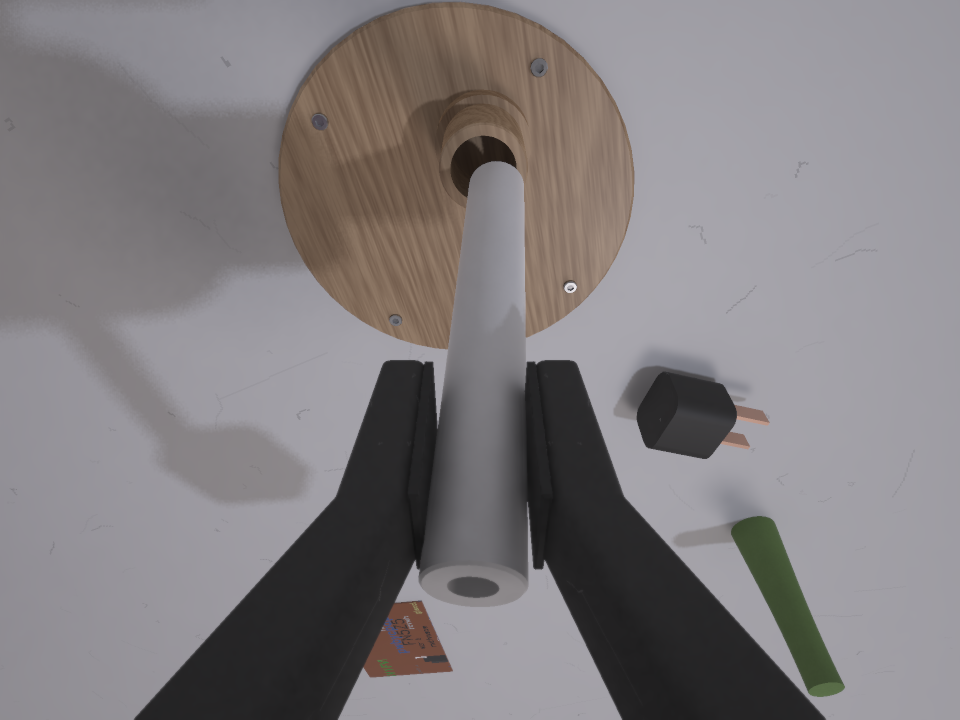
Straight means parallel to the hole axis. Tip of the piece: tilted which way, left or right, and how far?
3.3° to the right
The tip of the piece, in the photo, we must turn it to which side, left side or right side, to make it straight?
left
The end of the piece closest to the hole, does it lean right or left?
It leans right.
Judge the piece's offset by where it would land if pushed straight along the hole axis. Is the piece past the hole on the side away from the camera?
Yes
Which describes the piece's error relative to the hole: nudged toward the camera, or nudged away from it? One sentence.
It's nudged away from the camera.
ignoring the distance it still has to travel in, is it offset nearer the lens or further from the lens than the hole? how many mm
further from the lens, 3.4 mm
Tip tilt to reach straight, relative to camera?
7.9° away from the camera.
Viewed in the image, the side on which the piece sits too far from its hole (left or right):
Right
